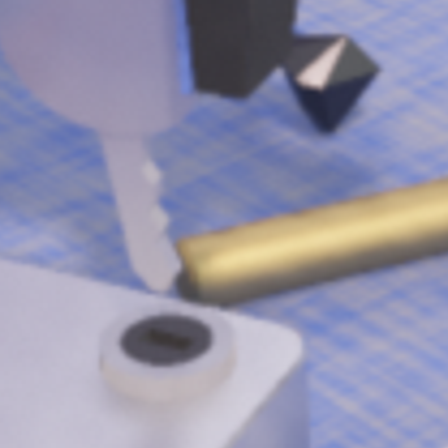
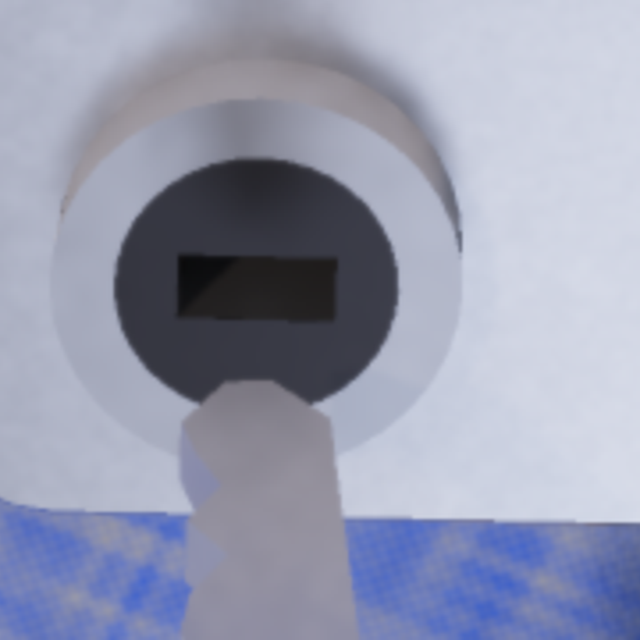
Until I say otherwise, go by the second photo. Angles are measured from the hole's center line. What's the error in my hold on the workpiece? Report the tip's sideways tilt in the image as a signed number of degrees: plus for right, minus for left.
-5°

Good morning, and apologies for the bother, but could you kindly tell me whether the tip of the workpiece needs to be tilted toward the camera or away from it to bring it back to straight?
Toward

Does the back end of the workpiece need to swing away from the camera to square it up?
Yes

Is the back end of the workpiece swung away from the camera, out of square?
No
